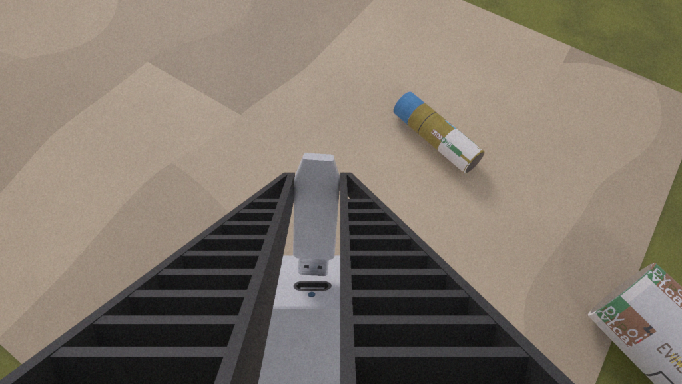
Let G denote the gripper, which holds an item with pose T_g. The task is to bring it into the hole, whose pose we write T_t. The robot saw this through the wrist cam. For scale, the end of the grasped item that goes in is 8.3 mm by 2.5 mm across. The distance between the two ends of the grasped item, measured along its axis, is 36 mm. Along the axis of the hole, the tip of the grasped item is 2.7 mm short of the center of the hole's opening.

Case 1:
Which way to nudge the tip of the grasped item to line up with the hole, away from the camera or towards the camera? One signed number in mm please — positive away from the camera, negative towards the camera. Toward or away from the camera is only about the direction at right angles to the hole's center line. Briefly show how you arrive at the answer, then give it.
Leading end at (313, 273), hole at (312, 285)
Gap along the axis ≈ 2.7 mm
Pushed straight in, it lands at (313, 281)
Its miss has a component of 4.3 px away from the camera
Scale that way ≈ 2.01 px/mm
Offset = 4.3 / 2.01 = 2.1 mm
So: -2.1

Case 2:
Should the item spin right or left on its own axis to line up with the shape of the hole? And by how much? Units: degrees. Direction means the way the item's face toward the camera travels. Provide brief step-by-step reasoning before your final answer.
Across its leading end, its midline runs from (298, 272) to (327, 274)
Matched to the hole, that would run from (298, 272) to (327, 274)
So it's rolled about 0°
So: 0 degrees

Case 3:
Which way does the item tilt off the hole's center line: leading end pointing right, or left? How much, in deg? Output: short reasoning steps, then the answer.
Leading end at (313, 273)
30 mm back along its center line: (317, 179)
If it were straight, that would be at (310, 172)
The difference has a component of 6.6 px right
At about 3.99 px/mm, that's 6.6 / 3.99 = 1.7 mm
Its rear end leans asin(1.7 / 30) = 3° that way, so its leading end points left
So: left, 3 degrees

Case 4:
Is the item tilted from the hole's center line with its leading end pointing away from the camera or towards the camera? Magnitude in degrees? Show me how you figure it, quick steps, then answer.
Leading end at (313, 273)
30 mm back along its center line: (317, 179)
If it were straight, that would be at (310, 172)
The difference has a component of 6.2 px towards the camera
At about 1.4 px/mm, that's 6.2 / 1.4 = 4.4 mm
Its rear end leans asin(4.4 / 30) = 8° that way, so its leading end points away from the camera
So: away, 8 degrees

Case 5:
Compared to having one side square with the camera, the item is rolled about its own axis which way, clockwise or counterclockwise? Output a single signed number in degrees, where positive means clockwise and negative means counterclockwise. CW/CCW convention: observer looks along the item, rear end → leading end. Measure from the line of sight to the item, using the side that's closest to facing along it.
1

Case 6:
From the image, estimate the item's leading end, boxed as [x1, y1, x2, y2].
[298, 269, 327, 276]

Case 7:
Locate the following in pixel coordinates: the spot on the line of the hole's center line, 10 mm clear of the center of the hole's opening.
(311, 254)

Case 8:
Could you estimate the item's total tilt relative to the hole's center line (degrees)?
9 degrees
